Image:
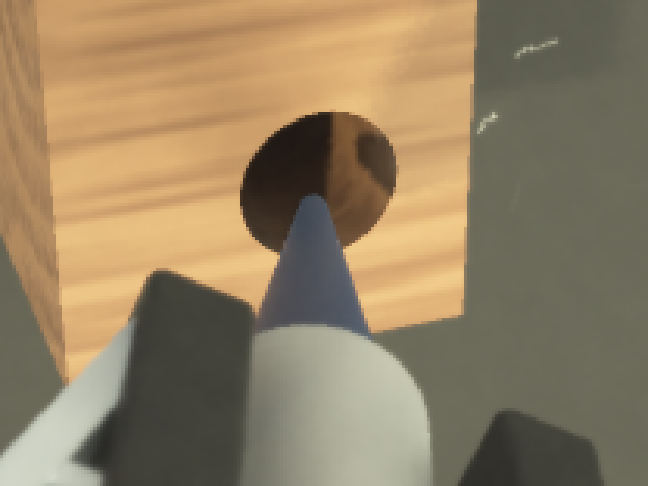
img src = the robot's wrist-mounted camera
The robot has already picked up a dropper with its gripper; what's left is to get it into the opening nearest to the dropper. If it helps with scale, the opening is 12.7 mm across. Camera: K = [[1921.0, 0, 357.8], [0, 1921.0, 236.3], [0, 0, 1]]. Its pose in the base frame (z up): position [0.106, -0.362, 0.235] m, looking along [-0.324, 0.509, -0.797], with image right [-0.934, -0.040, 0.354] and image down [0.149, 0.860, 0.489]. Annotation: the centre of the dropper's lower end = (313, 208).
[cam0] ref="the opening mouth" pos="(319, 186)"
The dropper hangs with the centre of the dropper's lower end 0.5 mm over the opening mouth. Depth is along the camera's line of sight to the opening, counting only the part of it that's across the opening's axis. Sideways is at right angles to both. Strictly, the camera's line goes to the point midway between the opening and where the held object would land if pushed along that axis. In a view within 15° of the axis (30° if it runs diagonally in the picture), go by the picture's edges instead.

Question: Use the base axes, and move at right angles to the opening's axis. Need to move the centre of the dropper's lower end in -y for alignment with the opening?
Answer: Yes

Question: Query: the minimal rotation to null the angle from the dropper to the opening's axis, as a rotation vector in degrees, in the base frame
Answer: [-8, -20, 0]

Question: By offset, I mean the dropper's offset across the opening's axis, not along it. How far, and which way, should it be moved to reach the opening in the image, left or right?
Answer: 1.3 mm right

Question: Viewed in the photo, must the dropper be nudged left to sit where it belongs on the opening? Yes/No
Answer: No

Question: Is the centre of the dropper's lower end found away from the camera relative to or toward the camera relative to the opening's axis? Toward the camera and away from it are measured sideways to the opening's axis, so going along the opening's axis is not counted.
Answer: Away

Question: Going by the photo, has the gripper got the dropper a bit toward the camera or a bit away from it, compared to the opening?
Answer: A bit away from the camera, 0.9 mm.

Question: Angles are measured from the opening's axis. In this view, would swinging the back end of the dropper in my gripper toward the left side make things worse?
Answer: Yes

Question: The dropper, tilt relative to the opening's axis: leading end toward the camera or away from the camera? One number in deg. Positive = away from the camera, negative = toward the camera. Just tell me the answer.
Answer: 18

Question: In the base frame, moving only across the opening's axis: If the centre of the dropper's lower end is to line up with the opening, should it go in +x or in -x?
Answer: -x

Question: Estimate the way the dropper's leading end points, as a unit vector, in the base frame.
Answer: [-0.34, 0.14, -0.93]

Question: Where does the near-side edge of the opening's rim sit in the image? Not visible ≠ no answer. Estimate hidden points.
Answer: (279, 129)

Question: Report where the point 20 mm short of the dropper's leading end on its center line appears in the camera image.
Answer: (310, 319)

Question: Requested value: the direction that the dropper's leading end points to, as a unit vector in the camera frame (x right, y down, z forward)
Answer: [-0.01, -0.39, 0.92]

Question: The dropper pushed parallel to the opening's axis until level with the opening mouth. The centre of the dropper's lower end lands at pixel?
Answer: (311, 204)

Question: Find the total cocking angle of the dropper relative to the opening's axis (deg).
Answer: 22
